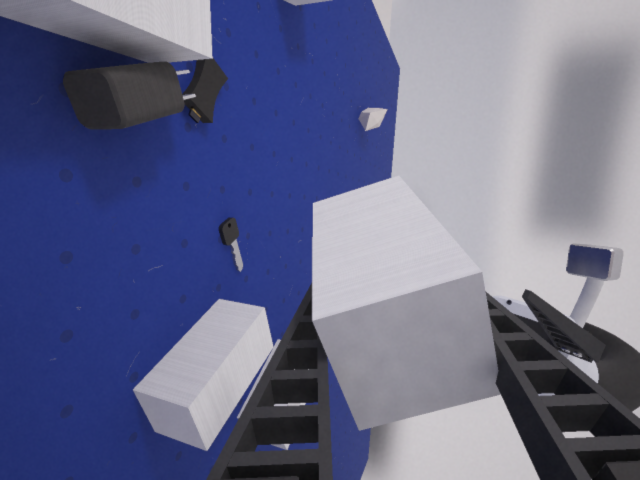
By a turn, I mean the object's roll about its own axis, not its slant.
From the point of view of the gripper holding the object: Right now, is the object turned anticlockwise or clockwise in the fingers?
anticlockwise
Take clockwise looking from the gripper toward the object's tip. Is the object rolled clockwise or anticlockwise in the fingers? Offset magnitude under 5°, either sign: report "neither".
anticlockwise
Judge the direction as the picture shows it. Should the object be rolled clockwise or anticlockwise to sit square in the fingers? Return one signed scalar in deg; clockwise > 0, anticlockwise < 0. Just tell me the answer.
17.1
